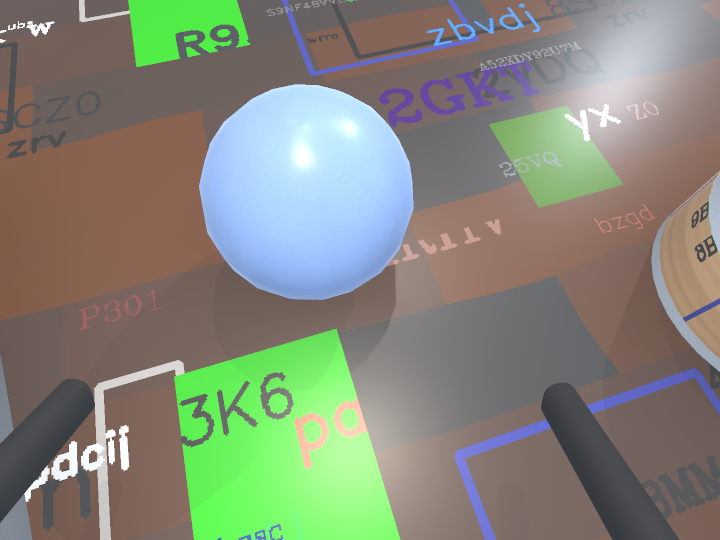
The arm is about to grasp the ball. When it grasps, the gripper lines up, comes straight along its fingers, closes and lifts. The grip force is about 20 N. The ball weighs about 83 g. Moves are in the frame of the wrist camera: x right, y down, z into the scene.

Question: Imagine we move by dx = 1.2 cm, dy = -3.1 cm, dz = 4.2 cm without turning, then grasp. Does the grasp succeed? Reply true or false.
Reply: false

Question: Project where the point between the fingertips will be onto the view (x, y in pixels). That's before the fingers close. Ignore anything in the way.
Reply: (364, 268)

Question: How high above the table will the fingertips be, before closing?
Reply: 1.2 cm

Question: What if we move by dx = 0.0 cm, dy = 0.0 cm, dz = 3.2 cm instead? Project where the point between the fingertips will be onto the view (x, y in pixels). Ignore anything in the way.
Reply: (327, 366)

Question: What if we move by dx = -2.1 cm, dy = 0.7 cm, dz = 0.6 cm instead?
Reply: (239, 415)
